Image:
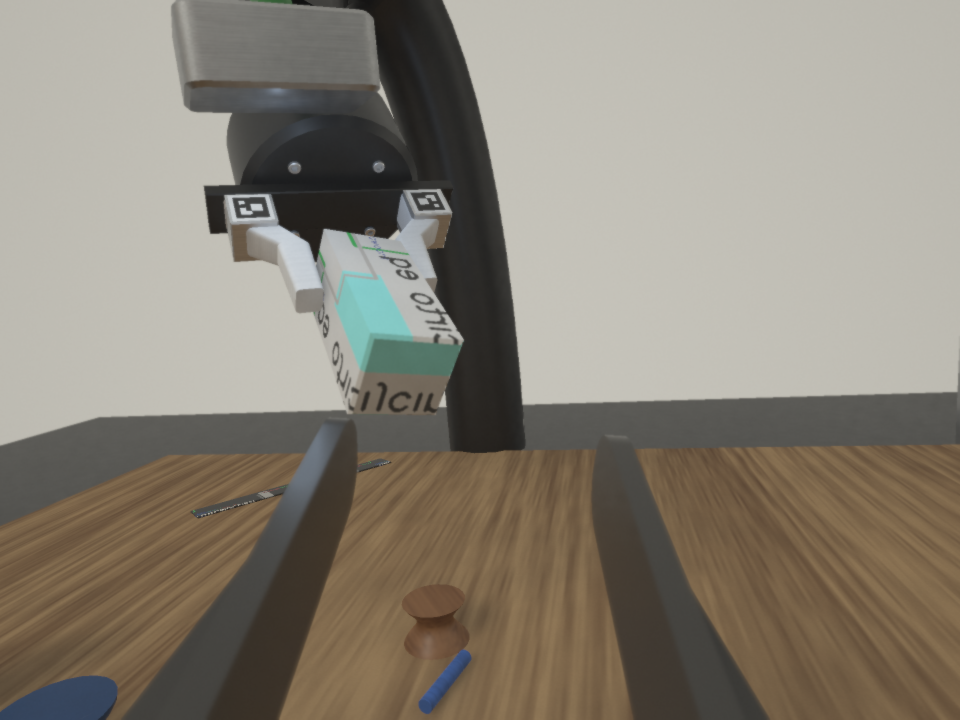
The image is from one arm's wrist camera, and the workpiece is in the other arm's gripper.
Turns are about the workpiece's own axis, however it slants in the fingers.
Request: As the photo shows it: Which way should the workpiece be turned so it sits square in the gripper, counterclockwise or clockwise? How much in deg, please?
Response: 12° counterclockwise
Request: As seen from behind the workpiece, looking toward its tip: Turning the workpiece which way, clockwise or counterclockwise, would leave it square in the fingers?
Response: Clockwise
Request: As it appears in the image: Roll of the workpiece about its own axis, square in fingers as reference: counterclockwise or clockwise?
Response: Clockwise
